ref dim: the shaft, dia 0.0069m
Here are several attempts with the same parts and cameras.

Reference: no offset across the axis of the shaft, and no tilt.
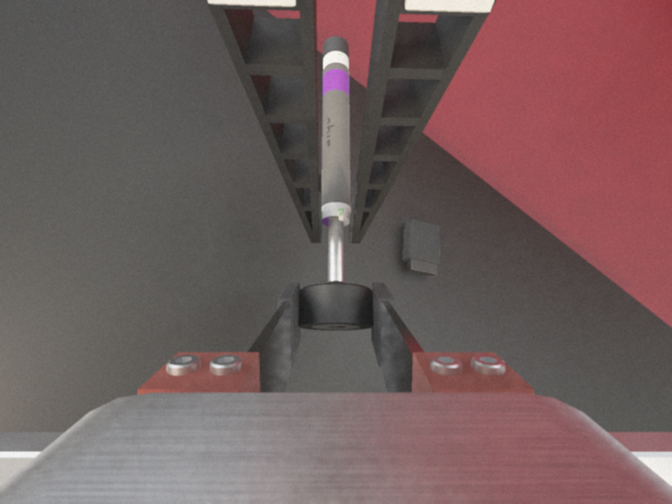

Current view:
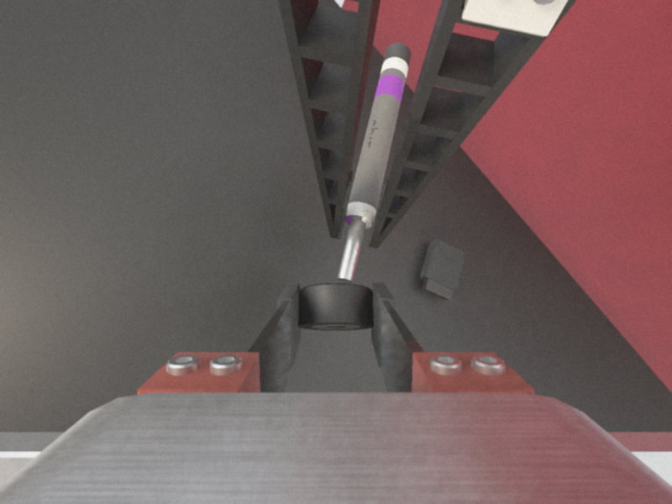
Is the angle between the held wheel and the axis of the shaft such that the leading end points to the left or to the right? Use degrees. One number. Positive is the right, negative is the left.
-13
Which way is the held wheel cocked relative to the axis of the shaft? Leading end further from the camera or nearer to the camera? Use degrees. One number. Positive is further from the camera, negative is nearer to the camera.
0
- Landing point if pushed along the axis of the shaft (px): (338, 278)

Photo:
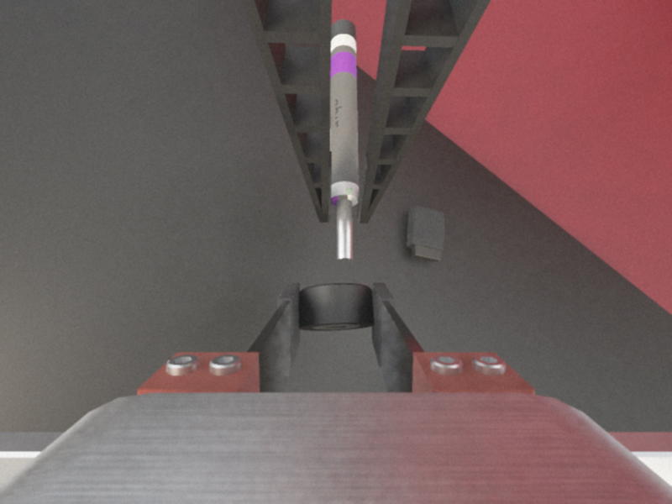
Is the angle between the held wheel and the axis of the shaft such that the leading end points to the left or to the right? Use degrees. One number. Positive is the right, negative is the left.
-3
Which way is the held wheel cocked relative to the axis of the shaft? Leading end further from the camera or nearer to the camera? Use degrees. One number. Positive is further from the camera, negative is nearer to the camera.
0
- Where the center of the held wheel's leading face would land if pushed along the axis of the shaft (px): (335, 260)

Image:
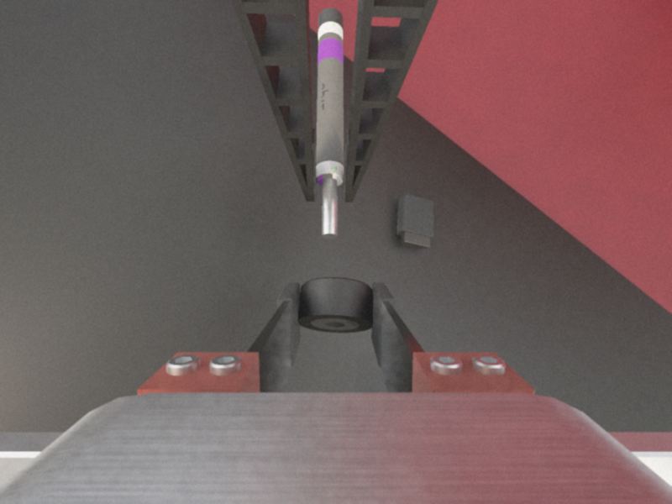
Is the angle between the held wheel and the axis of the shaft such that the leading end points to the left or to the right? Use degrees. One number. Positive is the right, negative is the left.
3
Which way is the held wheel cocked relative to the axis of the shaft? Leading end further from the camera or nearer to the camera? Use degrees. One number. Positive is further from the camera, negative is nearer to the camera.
7
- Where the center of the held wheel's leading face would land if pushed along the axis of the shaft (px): (336, 235)

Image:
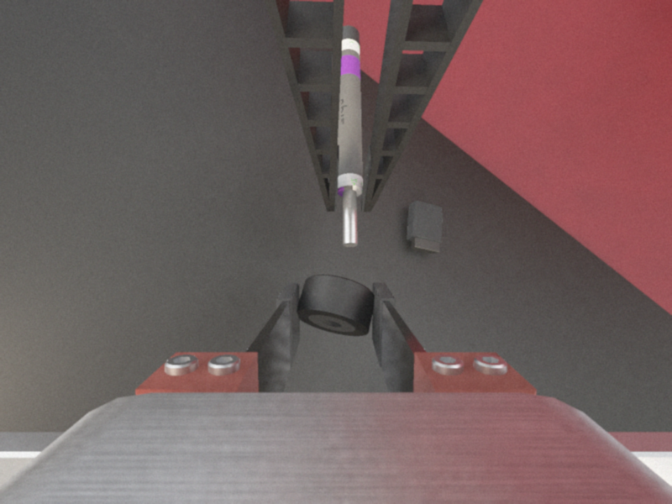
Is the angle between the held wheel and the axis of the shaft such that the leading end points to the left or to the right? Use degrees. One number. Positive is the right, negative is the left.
14
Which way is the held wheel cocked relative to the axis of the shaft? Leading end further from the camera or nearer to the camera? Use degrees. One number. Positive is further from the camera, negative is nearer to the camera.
9
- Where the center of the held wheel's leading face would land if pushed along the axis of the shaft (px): (340, 237)

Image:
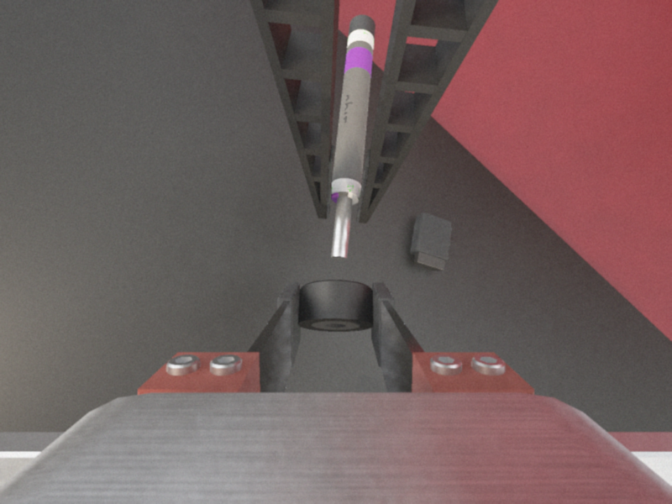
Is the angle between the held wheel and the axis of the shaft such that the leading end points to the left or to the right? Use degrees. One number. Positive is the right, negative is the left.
-5
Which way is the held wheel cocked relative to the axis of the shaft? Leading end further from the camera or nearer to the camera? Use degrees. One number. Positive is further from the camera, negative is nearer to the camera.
4
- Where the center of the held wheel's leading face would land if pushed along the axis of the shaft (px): (339, 261)

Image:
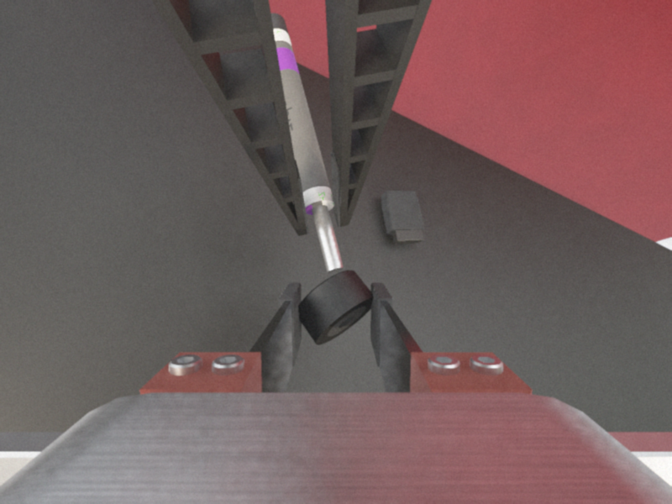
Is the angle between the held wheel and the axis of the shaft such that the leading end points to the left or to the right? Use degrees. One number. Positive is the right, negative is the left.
-22
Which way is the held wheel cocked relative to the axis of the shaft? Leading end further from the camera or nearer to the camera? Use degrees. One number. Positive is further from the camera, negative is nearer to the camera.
8
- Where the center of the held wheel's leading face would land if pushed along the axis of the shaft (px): (322, 279)
